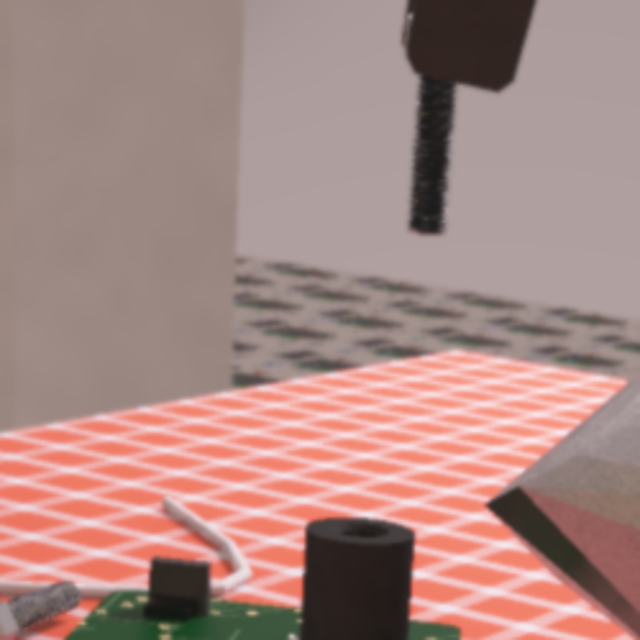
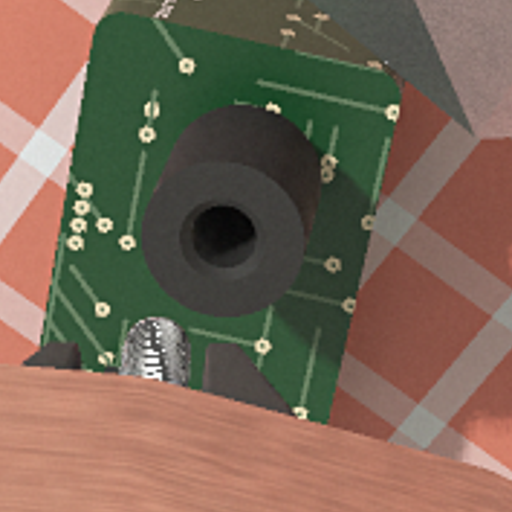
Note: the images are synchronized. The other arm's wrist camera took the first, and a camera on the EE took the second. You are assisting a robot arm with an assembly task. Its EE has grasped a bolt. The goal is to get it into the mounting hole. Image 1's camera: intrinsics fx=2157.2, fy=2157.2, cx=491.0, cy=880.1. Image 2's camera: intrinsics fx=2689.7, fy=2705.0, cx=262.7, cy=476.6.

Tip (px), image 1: (426,231)
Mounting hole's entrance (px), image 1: (360,529)
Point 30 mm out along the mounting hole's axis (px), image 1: (374,291)
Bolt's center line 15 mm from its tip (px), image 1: (435,103)
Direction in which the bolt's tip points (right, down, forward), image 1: [-0.09, 0.88, 0.48]
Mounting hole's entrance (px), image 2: (222,240)
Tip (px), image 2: (157,347)
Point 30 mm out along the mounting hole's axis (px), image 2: (172,379)
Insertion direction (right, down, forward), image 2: [0.11, -0.43, 0.89]
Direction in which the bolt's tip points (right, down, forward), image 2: [0.01, -0.44, 0.90]
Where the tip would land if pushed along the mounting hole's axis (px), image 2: (223,175)
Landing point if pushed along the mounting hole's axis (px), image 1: (406,532)
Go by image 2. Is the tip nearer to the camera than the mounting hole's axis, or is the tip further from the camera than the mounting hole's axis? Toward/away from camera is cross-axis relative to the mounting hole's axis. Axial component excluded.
Nearer
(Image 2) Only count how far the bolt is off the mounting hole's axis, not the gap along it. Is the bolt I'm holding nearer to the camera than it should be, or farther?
It's nearer than it should be.
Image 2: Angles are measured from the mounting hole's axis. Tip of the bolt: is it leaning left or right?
Left.
